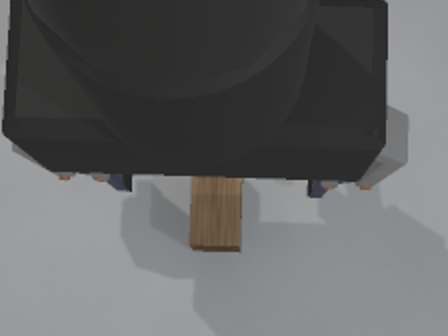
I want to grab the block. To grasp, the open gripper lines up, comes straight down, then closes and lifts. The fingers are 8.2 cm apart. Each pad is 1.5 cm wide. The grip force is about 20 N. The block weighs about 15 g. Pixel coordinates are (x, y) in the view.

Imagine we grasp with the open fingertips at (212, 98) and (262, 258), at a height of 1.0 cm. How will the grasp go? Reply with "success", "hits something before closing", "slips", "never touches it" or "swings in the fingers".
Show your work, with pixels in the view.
Way in: clear.
The fingers overlap it by 1.9 cm from their tips.
They meet a corner or a slope.
That's too steep for friction to hold.
Answer: slips
